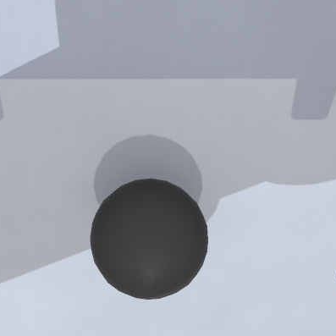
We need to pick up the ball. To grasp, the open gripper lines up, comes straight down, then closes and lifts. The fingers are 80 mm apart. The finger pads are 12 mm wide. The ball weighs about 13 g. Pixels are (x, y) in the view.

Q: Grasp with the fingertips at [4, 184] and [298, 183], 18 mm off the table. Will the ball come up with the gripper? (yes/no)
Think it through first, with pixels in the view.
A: Way in: clear.
The fingers overlap it by 10 mm from their tips.
They meet a corner or a slope.
That's too steep for friction to hold.
Answer: no
